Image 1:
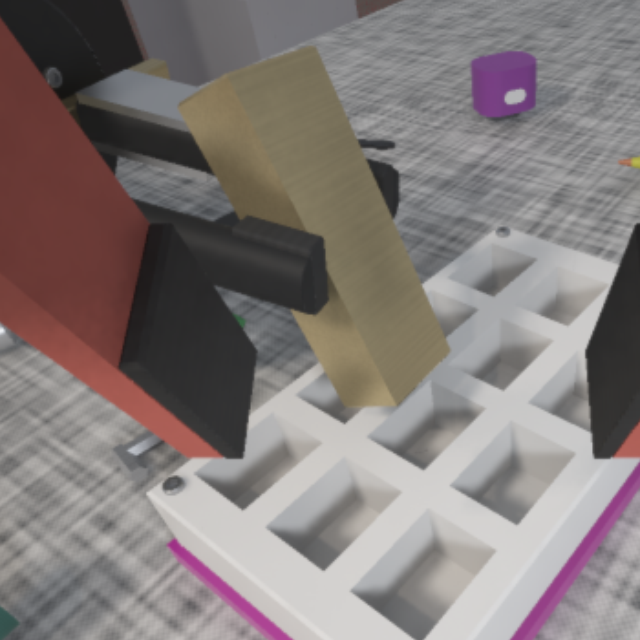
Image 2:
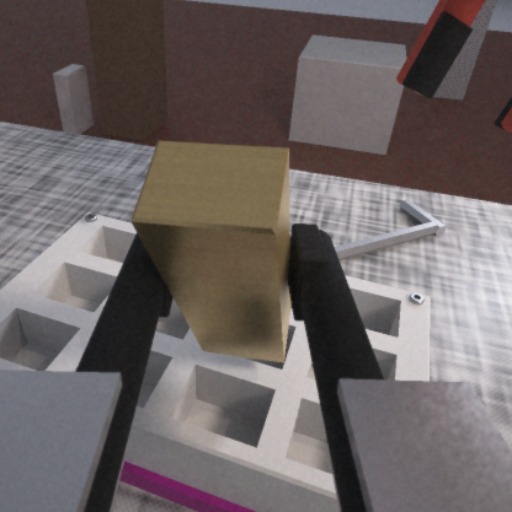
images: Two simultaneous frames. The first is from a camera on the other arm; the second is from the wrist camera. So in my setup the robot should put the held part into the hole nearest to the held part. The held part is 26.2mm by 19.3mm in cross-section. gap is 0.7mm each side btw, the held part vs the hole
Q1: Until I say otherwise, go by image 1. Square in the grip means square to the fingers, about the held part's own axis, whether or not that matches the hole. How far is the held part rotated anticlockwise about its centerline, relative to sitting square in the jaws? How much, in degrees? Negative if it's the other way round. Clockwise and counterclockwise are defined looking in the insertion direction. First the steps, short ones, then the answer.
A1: Across its tip, its midline runs from [372, 407] to [424, 356]
Square in the fingers, that would run from [377, 406] to [419, 356]
So it's rolled about 9° clockwise
Answer: -9

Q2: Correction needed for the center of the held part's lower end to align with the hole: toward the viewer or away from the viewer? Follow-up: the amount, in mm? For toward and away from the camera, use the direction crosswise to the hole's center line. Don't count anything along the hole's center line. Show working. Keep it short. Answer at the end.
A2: Image 1: tip at [399, 380], hole at [427, 422]
Image 2: tip at [247, 328], hole at [252, 336]
Let g be the gap along the axis, d the offset away from image 1's camera, and s the offset to the right in image 1
s ≈ -5.7 mm
In image 1 it looks 12.3 mm out along the axis: 0.69 g + 0.72 d + 0.02 s = 12.3
In image 2 it looks 2.2 mm out along the axis: 0.67 g - 0.41 d + 0.62 s = 2.2
Solving: g = 12.0 mm, d = 5.7 mm
Answer: Toward, 5.7 mm

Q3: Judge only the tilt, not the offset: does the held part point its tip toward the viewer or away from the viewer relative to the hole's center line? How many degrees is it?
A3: Toward, 19°

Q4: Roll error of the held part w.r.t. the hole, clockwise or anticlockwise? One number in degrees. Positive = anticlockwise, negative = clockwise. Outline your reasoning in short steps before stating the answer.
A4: Across its tip, its midline runs from [372, 407] to [424, 356]
Matched to the hole, that would run from [368, 406] to [429, 356]
So it's rolled about 8° anticlockwise
Answer: 8

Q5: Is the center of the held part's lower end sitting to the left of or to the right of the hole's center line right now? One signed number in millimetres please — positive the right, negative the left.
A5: -5.7

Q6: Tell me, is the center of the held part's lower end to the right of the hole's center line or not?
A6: No
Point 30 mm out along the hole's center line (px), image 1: [415, 338]
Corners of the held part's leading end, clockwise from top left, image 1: [349, 407], [401, 358], [448, 354], [397, 406]
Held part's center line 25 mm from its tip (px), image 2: [240, 298]
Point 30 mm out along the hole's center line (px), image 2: [258, 272]
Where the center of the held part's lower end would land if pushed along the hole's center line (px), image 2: [245, 352]
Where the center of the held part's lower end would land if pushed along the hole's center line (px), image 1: [405, 411]

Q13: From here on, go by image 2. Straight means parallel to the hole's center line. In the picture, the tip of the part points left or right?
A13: right
